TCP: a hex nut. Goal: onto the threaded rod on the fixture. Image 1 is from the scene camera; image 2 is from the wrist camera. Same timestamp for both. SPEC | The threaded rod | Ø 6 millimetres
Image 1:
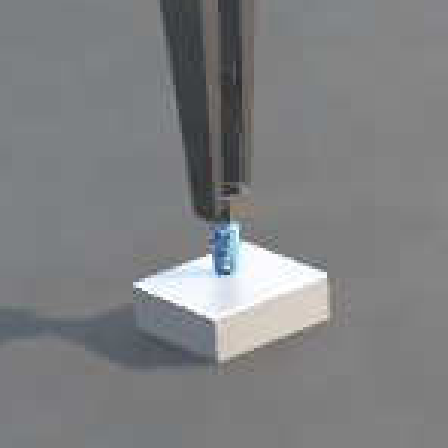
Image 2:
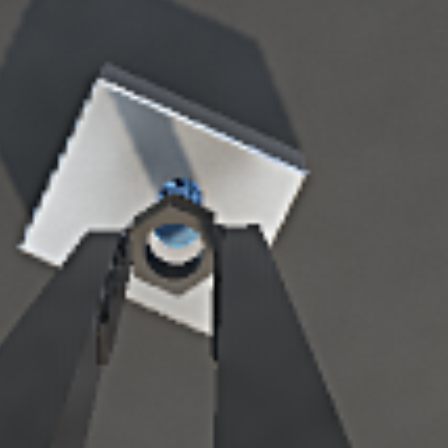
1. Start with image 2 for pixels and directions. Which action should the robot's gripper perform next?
It's lined up and straight, so push it straight on.

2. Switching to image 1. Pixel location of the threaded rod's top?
(224, 224)

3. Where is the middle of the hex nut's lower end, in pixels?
(225, 214)

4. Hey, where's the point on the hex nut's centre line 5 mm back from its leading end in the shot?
(223, 191)

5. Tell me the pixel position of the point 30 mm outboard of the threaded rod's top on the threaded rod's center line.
(215, 84)

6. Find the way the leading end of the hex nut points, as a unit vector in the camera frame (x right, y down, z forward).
[0.03, 0.90, 0.43]

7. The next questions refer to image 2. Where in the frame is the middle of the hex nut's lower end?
(176, 235)

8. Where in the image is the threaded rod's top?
(177, 226)

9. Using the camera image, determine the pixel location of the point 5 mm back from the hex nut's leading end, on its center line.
(174, 251)

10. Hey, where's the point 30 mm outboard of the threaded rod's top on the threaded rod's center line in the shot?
(160, 334)

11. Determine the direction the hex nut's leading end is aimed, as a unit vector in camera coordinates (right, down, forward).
[0.04, -0.14, 0.99]

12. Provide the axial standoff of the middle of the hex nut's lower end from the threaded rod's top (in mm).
2.3 mm

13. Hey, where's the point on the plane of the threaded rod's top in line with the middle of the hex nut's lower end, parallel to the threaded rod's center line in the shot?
(177, 229)

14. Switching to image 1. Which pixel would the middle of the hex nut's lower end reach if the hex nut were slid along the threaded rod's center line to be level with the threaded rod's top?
(225, 224)
